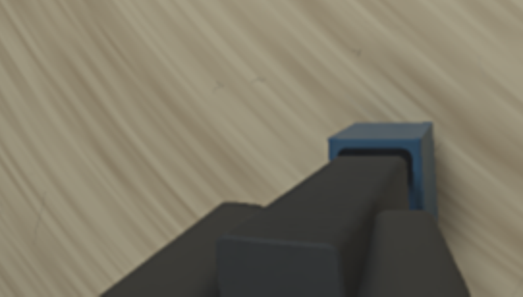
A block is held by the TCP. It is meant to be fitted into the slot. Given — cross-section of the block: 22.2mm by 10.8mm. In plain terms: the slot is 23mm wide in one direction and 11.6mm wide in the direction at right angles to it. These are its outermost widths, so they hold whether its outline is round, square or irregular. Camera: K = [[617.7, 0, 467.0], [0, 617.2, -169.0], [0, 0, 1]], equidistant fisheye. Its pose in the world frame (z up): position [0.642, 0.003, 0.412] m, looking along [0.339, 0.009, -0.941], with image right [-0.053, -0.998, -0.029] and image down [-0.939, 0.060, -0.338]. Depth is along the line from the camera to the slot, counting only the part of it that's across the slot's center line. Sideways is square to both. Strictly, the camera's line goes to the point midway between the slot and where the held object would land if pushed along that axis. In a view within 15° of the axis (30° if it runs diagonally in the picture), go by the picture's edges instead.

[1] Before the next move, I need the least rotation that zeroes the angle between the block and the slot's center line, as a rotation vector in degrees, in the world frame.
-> [0, 0, 0]
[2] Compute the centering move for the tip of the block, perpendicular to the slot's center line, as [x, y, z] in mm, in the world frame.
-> [0.1, 0.0, 0.0]
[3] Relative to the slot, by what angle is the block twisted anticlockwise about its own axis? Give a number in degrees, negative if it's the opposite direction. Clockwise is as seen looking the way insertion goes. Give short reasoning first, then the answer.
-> Across its tip, its midline runs from (336,226) to (410,228)
Matched to the slot, that would run from (336,226) to (410,228)
So it's rolled about 0°
Final answer: 0
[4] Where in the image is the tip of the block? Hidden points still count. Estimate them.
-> (373,227)
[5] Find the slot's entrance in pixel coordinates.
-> (378,219)
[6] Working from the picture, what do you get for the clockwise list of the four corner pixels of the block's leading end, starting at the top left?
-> (331,155), (406,155), (415,295), (342,293)
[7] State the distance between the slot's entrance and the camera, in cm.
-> 9.9 cm
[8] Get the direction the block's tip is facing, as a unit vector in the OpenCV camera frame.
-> [0.03, 0.34, 0.94]
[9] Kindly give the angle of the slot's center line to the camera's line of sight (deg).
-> 19°
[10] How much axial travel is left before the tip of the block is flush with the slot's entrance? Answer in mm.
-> 4.4 mm
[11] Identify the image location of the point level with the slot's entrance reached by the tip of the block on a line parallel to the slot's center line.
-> (378,219)
